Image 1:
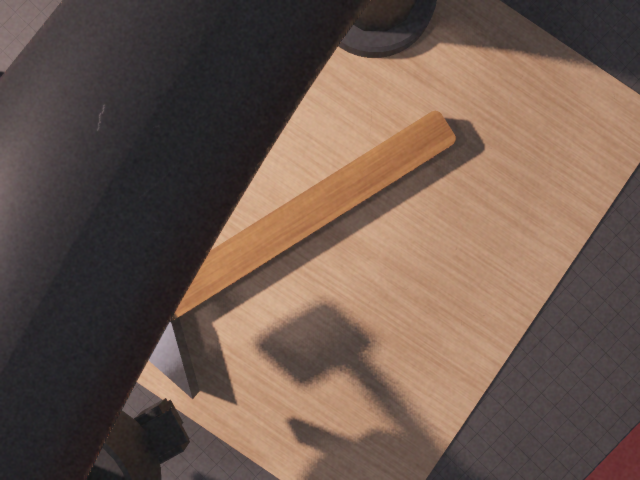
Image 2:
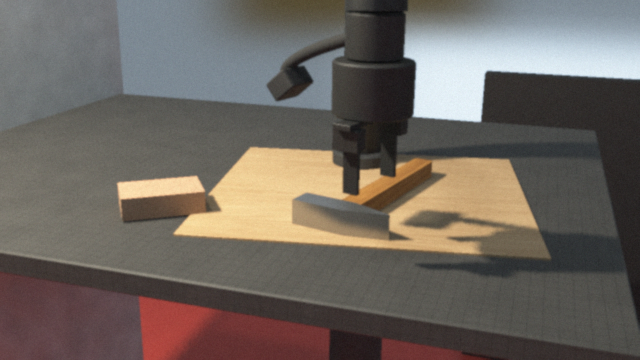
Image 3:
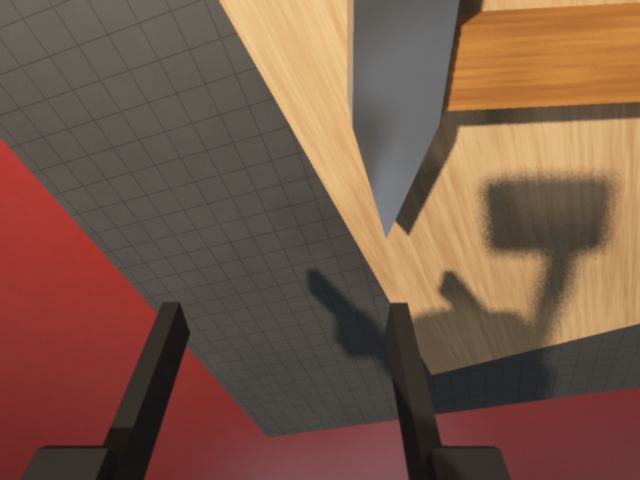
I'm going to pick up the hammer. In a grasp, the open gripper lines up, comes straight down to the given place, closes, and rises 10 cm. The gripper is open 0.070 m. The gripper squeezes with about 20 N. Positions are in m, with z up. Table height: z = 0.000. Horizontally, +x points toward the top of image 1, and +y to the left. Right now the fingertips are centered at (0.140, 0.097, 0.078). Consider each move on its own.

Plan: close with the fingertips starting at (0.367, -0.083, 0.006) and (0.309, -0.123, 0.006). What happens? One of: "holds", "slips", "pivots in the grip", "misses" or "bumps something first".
pivots in the grip

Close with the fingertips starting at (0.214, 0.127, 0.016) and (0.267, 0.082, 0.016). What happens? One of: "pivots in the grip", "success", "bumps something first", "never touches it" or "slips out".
pivots in the grip

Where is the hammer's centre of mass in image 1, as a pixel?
(161, 298)
